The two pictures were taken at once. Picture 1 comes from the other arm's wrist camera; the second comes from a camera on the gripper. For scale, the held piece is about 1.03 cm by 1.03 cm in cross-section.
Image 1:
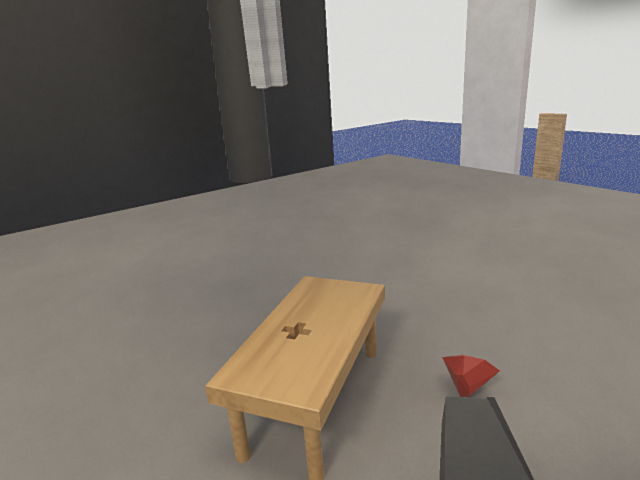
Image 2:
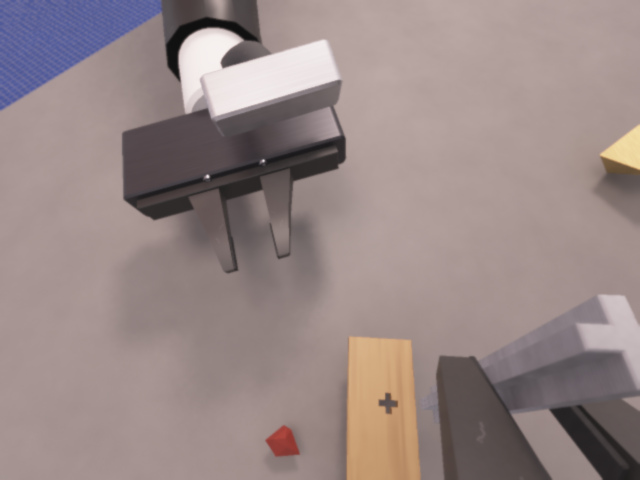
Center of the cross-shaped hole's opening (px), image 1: (296, 330)
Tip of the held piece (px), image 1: (269, 85)
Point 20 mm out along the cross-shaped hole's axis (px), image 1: (291, 281)
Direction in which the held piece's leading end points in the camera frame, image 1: [0.06, 0.88, 0.46]
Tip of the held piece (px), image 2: (436, 405)
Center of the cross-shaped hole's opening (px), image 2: (388, 403)
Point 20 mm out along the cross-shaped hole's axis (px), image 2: (395, 404)
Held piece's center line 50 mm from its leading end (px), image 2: (505, 382)
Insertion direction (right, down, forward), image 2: [0.02, 0.44, 0.90]
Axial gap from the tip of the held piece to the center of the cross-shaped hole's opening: 84.7 mm
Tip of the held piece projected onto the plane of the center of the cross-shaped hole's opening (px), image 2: (388, 400)
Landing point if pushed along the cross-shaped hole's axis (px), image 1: (294, 332)
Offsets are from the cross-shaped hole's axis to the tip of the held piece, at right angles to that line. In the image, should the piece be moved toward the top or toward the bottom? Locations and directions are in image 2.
Bottom
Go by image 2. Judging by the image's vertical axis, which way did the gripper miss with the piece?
Up
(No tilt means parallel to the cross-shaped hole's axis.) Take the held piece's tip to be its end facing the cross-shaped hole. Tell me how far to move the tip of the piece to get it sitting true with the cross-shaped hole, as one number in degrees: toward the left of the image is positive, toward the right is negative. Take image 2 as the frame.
2°
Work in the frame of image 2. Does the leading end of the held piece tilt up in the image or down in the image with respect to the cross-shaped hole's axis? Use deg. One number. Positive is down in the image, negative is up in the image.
6
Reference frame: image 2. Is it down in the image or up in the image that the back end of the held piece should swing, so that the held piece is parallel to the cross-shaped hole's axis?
Down
